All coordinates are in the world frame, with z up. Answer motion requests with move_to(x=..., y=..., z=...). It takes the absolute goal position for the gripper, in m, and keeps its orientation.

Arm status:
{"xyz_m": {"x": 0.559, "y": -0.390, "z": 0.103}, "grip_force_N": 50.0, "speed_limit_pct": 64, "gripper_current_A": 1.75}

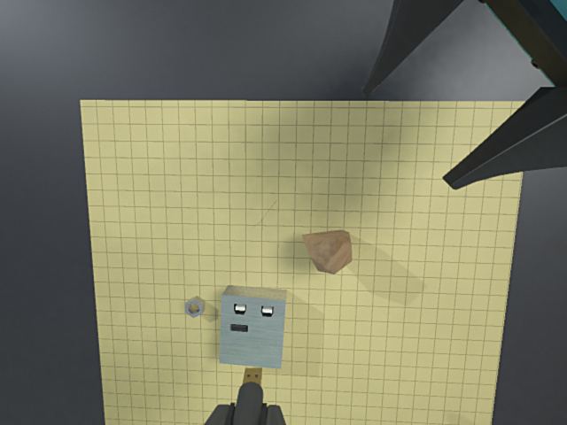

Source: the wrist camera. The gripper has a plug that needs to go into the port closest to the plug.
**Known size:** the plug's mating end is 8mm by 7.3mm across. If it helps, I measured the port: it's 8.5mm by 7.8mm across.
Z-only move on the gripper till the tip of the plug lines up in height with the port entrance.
move_to(x=0.559, y=-0.390, z=0.038)
